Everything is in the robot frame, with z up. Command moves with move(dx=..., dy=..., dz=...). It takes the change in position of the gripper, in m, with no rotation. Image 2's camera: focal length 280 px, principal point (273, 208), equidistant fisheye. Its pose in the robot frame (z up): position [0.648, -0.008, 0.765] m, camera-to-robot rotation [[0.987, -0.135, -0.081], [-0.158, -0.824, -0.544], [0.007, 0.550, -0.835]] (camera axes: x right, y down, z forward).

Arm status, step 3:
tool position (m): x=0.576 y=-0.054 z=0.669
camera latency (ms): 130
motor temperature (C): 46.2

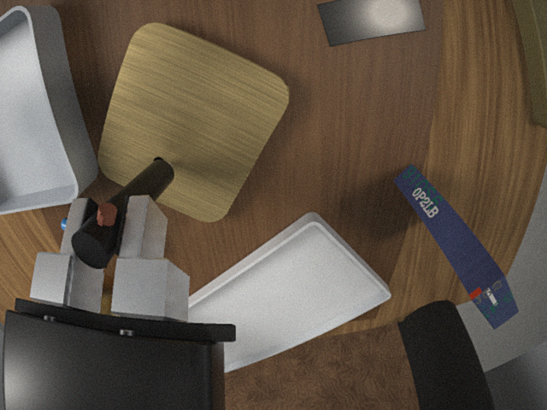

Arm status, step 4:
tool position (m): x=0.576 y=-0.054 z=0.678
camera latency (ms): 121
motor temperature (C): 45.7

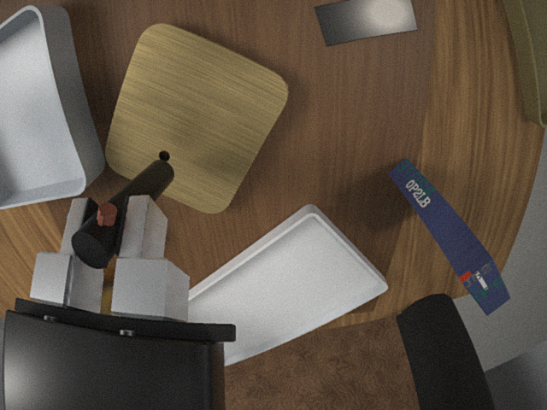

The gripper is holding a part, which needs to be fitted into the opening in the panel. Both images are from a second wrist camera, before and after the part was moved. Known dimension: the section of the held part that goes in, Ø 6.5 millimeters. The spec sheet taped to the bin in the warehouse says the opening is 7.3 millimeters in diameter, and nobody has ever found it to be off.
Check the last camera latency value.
121 ms

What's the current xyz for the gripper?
x=0.576 y=-0.054 z=0.678

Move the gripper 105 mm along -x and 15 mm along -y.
move(dx=-0.105, dy=-0.015, dz=0.000)
